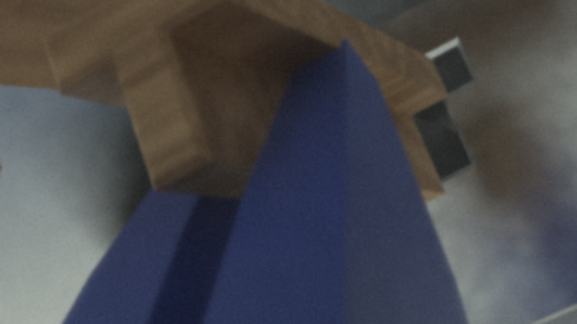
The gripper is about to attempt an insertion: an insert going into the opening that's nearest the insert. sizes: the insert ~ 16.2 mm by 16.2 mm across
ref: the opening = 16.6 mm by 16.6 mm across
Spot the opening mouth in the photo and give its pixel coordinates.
[429, 120]

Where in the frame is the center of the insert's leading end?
[403, 144]

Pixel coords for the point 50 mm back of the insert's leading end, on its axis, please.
[197, 90]

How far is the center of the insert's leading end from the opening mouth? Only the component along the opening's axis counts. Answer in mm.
17.5 mm

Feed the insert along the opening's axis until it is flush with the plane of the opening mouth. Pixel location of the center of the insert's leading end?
[444, 154]

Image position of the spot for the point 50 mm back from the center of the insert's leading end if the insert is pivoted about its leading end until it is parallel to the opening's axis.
[197, 90]

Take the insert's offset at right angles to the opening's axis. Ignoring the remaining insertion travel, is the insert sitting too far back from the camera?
No.

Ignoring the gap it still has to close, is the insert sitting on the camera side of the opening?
Yes

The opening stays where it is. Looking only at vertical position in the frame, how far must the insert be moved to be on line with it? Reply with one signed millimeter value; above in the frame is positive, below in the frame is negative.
+4.1 mm

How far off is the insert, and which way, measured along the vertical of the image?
4.1 mm toward the bottom
